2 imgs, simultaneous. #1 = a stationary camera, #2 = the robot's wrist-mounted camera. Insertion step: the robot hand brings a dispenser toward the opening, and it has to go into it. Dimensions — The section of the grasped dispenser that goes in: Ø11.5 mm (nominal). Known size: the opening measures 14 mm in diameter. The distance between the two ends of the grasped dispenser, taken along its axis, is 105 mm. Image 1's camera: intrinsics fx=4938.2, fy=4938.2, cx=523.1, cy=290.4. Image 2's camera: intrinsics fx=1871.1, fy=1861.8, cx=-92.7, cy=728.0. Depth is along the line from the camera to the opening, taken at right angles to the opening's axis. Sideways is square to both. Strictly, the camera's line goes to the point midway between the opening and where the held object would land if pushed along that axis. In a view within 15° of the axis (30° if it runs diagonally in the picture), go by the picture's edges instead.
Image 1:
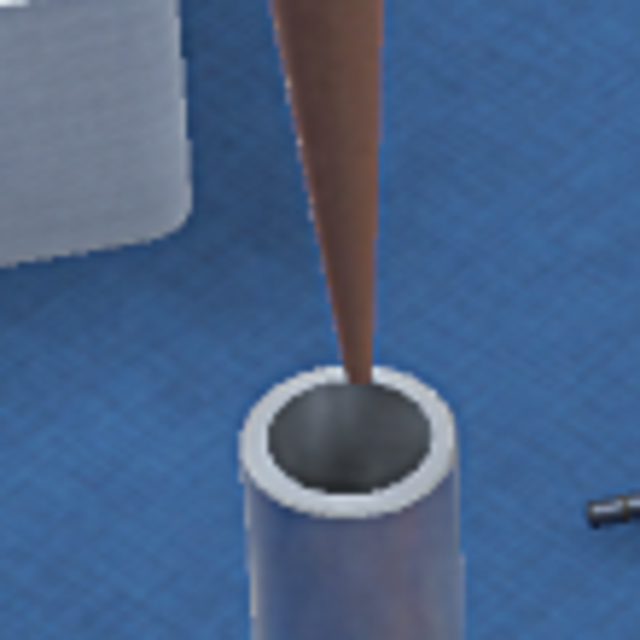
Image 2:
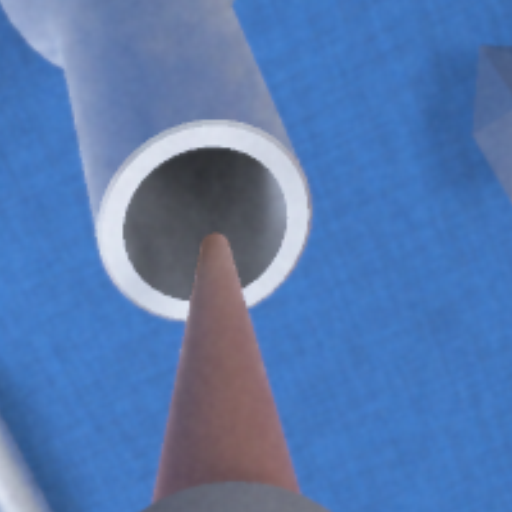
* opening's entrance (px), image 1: x=349, y=437
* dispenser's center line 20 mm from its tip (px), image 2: x=219, y=357

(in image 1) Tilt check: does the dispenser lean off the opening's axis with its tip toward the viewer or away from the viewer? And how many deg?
6° toward

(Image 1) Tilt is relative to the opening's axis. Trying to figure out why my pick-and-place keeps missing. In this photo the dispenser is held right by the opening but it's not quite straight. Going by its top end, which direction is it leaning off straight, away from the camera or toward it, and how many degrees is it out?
Away from the camera, 6°
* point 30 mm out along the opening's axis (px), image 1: x=337, y=168
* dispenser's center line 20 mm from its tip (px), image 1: x=342, y=181
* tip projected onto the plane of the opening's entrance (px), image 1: x=361, y=433
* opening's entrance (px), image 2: x=204, y=226
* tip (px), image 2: x=214, y=246
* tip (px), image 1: x=358, y=376

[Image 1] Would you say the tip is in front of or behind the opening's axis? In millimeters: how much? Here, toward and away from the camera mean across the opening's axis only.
0.4 mm behind
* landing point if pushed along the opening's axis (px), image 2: x=205, y=214
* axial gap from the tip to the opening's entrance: 6.6 mm
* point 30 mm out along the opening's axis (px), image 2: x=256, y=392

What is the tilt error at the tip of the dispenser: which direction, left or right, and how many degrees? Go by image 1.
Right, 2°
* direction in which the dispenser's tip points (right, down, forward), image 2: [0.11, -0.62, 0.78]
